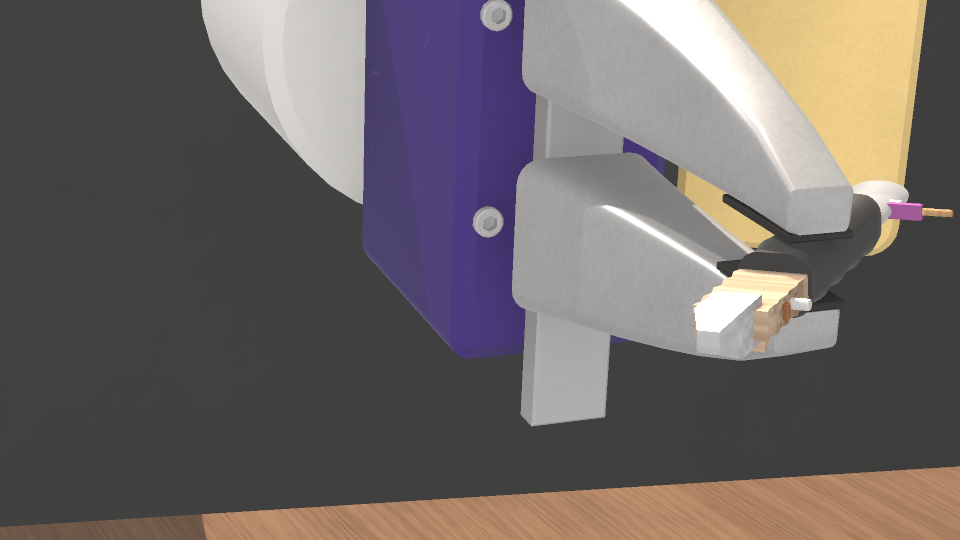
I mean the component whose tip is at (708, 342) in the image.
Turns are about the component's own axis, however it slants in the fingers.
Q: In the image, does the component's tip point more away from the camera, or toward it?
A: Toward
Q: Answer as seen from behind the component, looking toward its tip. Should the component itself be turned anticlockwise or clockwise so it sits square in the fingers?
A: Anticlockwise
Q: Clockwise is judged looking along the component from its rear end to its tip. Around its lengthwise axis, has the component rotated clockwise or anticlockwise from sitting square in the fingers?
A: Clockwise
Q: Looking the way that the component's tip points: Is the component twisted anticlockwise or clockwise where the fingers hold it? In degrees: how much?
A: 7.1° clockwise
